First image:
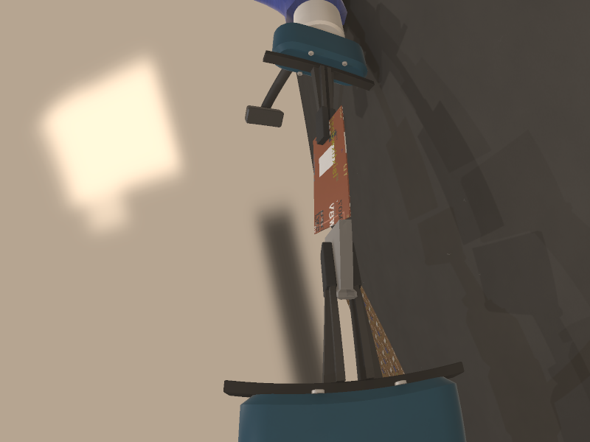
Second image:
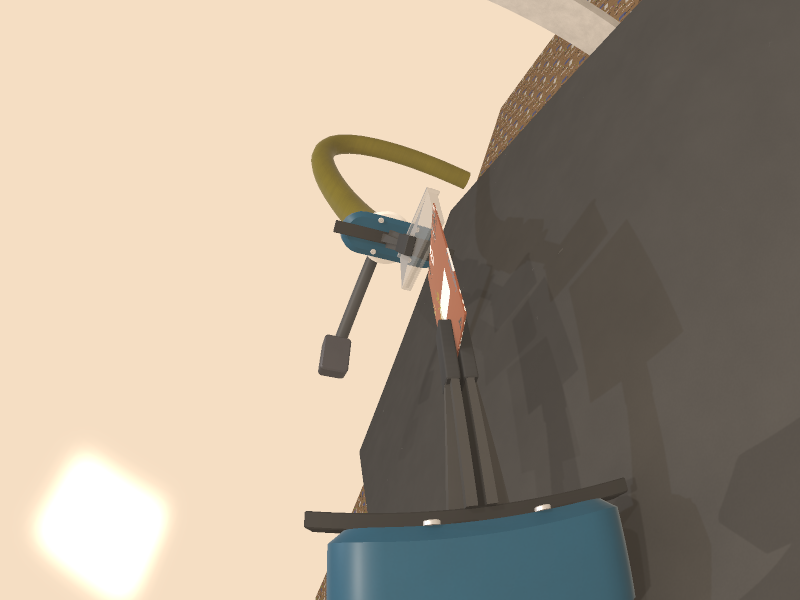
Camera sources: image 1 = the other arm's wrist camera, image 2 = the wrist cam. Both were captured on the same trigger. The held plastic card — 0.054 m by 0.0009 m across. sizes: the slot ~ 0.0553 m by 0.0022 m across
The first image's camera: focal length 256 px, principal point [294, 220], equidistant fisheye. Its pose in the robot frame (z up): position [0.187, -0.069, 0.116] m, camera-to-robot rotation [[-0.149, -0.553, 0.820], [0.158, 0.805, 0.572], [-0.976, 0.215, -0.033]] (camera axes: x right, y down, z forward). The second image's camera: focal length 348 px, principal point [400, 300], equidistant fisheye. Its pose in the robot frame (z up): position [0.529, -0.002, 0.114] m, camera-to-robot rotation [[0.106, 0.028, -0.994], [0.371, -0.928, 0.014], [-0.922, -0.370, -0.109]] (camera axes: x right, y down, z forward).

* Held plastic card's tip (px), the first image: [330, 226]
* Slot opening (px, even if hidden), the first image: [335, 230]
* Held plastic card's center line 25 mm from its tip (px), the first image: [329, 193]
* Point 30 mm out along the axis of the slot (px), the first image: [334, 185]
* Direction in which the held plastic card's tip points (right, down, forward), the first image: [-0.02, 0.97, -0.26]
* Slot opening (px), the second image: [421, 257]
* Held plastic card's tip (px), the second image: [431, 242]
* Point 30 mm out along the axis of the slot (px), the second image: [425, 290]
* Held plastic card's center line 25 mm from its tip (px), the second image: [437, 268]
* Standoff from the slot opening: 0.0059 m
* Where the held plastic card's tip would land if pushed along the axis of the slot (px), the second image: [430, 236]
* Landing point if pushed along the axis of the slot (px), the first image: [330, 235]

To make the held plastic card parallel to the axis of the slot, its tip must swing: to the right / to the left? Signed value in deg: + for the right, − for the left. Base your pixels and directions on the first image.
+0.4

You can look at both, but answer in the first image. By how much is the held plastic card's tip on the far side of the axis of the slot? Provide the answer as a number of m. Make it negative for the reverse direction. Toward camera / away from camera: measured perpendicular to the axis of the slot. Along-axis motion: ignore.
+0.0167

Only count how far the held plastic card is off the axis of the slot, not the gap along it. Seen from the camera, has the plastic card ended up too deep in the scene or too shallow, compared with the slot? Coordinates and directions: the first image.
Too deep

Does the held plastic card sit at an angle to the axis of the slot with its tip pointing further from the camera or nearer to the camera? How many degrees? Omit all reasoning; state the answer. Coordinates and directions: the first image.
2.3° nearer

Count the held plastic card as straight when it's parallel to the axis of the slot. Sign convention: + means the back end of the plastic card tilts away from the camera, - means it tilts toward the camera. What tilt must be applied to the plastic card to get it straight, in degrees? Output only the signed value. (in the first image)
-2.3

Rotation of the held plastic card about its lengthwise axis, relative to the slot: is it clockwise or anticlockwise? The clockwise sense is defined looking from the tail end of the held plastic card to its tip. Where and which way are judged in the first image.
Anticlockwise

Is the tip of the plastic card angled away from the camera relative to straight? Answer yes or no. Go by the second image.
yes

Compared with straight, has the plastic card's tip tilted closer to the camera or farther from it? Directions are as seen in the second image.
Farther from the camera.
